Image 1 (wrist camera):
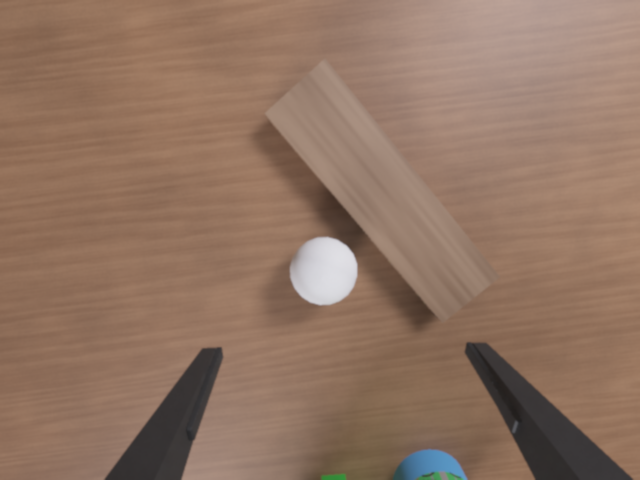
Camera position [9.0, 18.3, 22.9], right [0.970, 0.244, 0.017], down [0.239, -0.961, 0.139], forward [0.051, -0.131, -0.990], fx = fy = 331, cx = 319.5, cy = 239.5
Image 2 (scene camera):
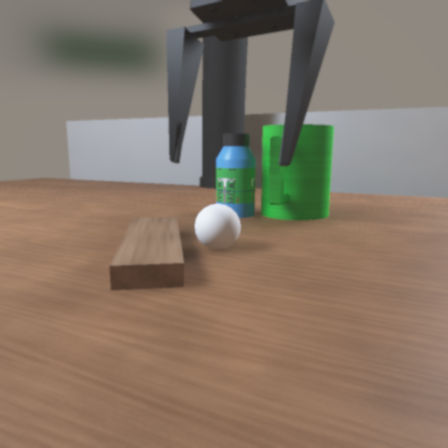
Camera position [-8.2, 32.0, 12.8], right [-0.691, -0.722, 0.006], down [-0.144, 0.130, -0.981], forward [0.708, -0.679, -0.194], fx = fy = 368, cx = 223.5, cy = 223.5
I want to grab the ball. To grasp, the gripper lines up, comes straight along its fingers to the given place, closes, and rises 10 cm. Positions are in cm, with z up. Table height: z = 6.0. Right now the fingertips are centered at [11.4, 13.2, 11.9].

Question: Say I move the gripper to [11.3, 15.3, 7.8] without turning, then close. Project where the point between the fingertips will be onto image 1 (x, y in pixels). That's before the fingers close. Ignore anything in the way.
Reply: [346, 266]

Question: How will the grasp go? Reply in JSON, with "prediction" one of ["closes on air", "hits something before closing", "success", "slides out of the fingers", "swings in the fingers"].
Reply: {"prediction": "success"}

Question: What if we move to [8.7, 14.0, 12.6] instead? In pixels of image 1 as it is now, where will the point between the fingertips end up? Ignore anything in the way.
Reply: [273, 319]

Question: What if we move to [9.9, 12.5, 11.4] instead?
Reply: [300, 352]

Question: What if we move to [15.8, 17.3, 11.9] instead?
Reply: [498, 268]

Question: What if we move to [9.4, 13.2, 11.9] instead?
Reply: [290, 336]
